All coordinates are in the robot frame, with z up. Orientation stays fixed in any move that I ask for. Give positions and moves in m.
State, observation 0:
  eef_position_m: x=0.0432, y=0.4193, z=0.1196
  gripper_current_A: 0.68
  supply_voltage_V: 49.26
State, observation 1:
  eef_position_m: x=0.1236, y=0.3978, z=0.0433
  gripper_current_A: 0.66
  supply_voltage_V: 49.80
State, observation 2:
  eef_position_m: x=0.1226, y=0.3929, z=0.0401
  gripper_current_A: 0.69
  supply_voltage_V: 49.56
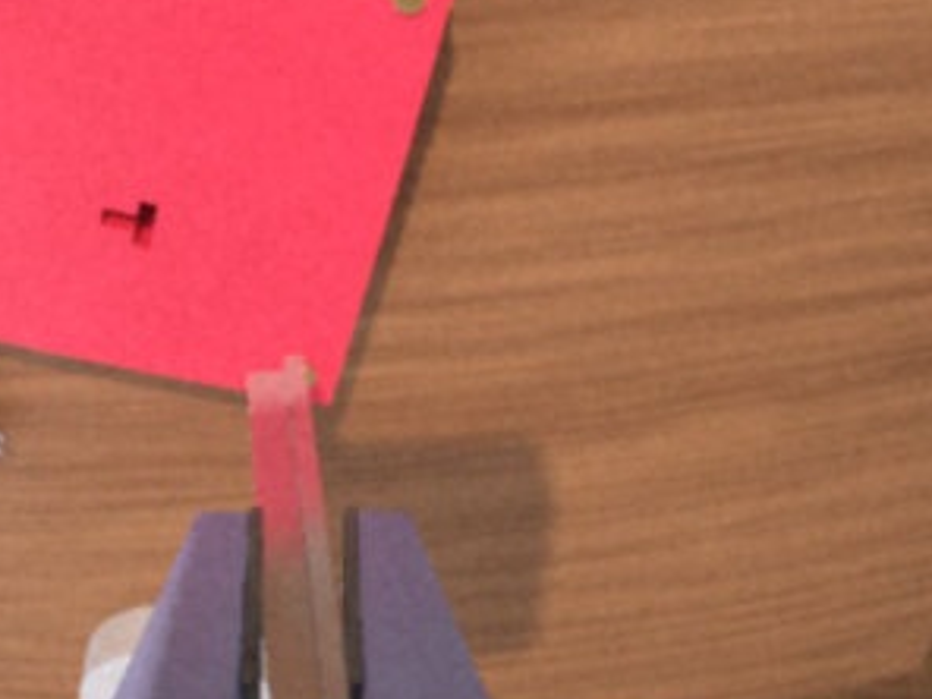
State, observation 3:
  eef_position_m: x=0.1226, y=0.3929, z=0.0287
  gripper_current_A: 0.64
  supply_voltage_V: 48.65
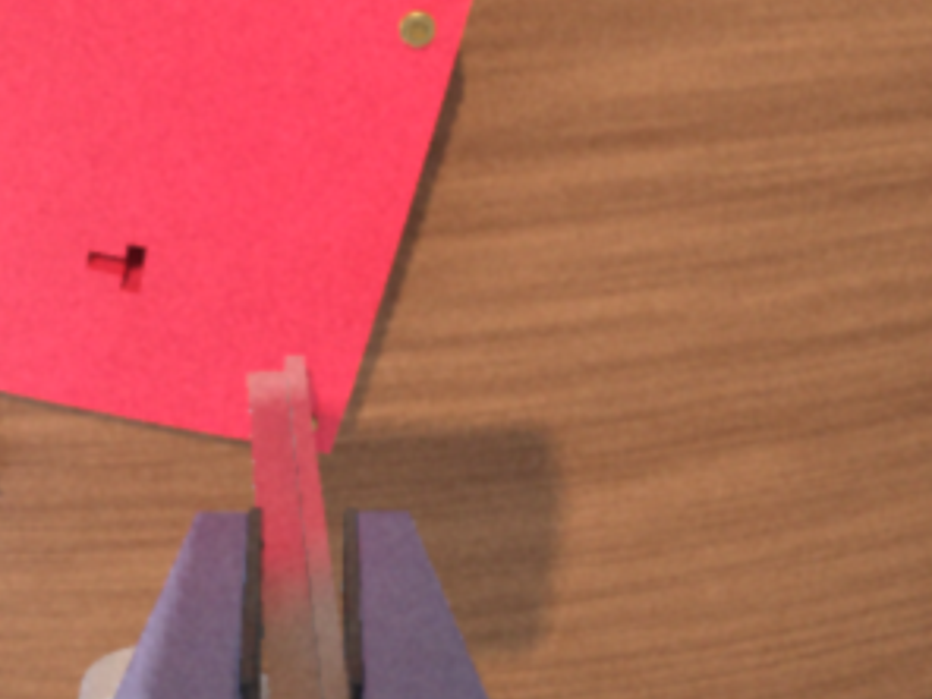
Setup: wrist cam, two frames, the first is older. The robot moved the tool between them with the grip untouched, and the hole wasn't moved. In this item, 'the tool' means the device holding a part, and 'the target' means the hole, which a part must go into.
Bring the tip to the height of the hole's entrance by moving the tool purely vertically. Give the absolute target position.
x=0.1226, y=0.3929, z=0.0206

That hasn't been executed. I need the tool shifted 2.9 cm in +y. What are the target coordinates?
x=0.1226, y=0.4219, z=0.0287

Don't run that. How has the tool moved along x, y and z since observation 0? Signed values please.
x=0.0794, y=-0.0264, z=-0.0909

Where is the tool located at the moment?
x=0.1226, y=0.3929, z=0.0287
